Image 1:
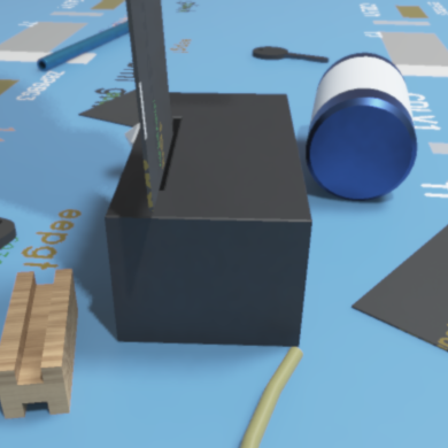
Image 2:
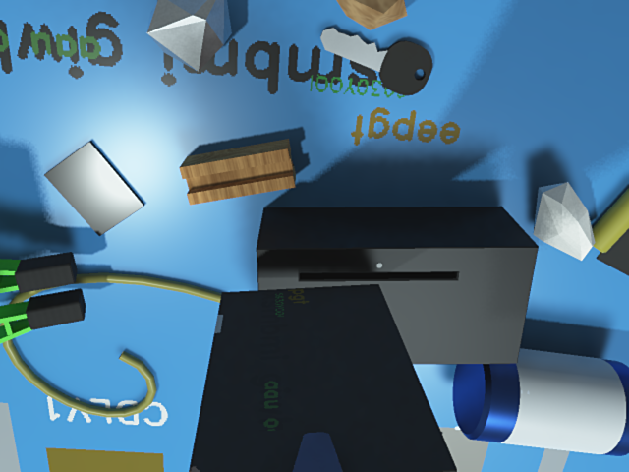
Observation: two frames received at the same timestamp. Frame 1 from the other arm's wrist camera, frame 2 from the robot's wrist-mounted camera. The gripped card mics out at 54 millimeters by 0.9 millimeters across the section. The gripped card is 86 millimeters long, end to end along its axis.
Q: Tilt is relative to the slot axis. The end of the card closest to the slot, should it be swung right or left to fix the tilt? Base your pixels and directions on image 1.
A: It should be swung left.
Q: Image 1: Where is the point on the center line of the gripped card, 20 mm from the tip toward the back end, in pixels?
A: (155, 87)
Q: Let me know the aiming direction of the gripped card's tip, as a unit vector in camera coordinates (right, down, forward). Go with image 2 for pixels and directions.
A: [-0.07, -0.35, 0.93]
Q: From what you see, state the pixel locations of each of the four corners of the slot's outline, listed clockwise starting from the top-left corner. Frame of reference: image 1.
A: (173, 116), (181, 116), (163, 189), (153, 189)
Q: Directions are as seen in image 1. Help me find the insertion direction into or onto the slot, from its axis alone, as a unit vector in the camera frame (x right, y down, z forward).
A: [0.00, 0.83, 0.55]
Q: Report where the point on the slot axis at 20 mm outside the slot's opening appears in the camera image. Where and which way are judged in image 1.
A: (166, 80)
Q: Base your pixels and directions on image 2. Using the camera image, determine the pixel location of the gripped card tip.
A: (300, 288)
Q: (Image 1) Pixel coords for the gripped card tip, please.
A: (162, 167)
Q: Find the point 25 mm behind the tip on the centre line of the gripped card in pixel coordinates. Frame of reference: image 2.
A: (305, 325)
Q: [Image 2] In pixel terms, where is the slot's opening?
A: (378, 276)
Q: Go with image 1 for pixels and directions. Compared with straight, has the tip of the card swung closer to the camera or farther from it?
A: closer
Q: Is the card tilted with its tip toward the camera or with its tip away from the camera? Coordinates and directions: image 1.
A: It's tilted 4° with its tip toward the camera.
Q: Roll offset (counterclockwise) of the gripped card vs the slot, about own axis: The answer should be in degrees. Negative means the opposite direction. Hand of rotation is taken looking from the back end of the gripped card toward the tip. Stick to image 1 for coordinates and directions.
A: 1
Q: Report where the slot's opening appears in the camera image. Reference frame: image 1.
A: (168, 148)
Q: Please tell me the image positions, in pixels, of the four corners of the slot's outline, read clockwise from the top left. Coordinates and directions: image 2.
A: (299, 274), (457, 272), (456, 279), (299, 280)
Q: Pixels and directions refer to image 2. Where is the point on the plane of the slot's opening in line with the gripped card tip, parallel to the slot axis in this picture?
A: (301, 280)
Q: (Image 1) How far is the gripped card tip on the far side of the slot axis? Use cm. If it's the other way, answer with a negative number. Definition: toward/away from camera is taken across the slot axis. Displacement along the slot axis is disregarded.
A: -2.74
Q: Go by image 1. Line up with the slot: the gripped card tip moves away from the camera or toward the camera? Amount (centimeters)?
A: 2.74 cm away
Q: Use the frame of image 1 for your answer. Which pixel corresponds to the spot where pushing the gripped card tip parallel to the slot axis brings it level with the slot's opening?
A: (163, 188)
